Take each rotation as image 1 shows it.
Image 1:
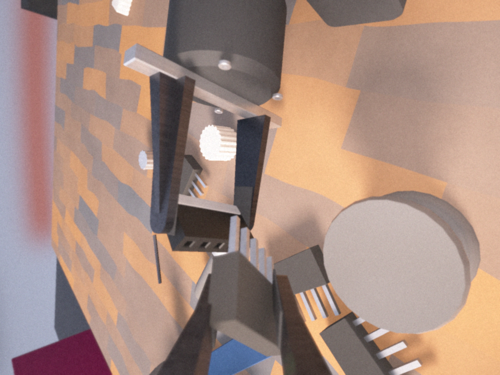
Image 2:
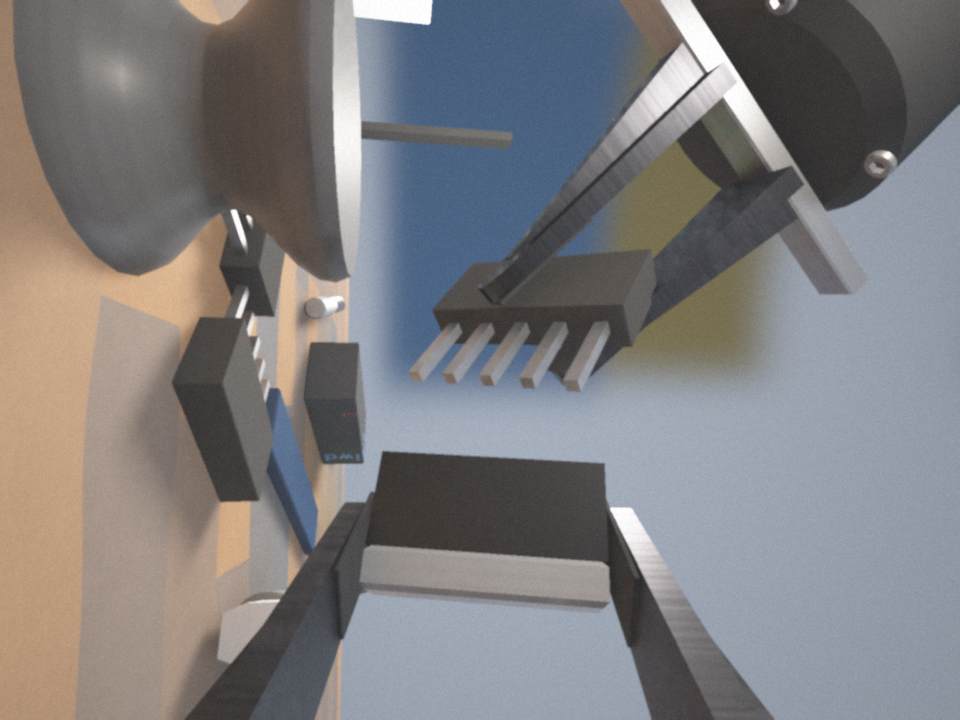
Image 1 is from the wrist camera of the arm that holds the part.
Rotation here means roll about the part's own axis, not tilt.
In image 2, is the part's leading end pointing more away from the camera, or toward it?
toward
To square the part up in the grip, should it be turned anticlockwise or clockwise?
clockwise
